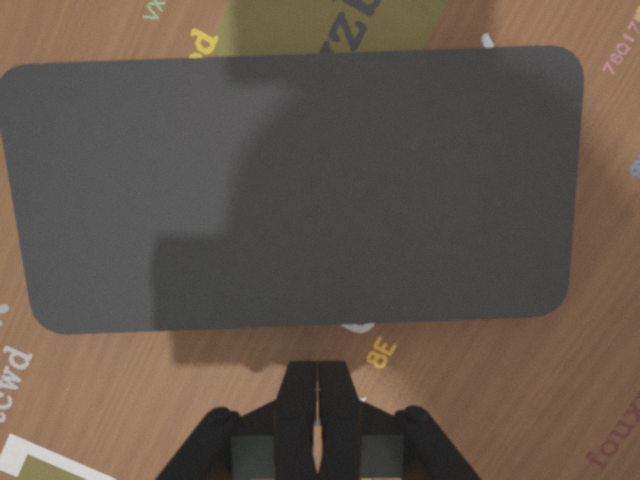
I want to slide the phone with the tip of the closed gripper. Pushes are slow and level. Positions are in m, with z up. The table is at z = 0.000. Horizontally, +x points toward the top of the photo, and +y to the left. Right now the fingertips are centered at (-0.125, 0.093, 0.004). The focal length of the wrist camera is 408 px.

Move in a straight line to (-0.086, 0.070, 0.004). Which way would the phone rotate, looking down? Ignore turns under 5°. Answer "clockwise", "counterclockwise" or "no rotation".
counterclockwise
